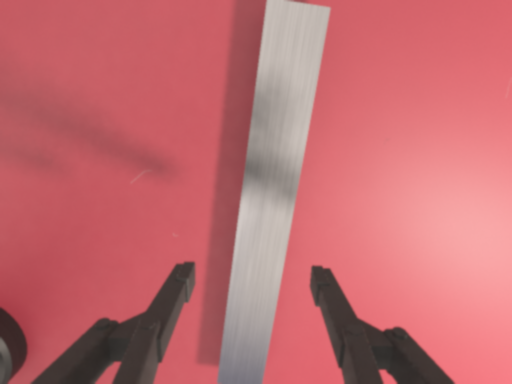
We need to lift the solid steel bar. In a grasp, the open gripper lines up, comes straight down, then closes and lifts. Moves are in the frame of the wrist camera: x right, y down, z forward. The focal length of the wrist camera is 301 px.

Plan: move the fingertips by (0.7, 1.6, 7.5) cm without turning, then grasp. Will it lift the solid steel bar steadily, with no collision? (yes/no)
no
